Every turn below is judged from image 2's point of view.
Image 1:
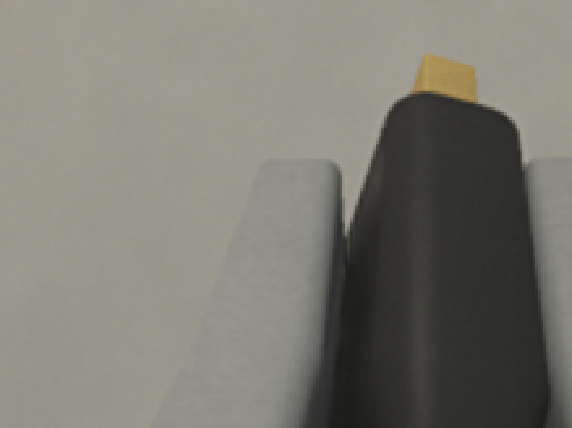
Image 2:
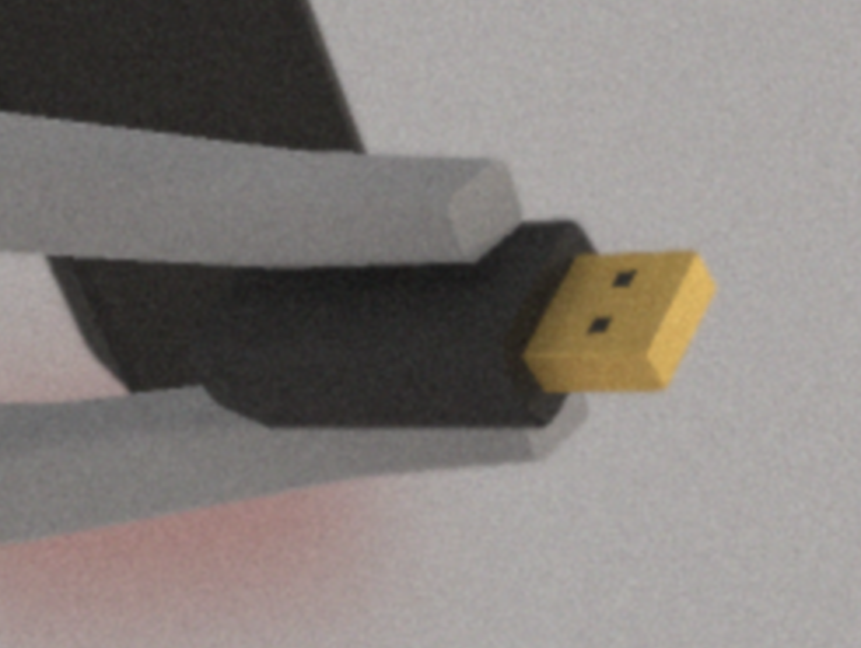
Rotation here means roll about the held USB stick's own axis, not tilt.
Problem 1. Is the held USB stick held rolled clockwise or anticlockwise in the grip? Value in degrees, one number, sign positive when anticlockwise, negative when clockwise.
18
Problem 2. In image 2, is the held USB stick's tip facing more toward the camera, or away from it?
toward
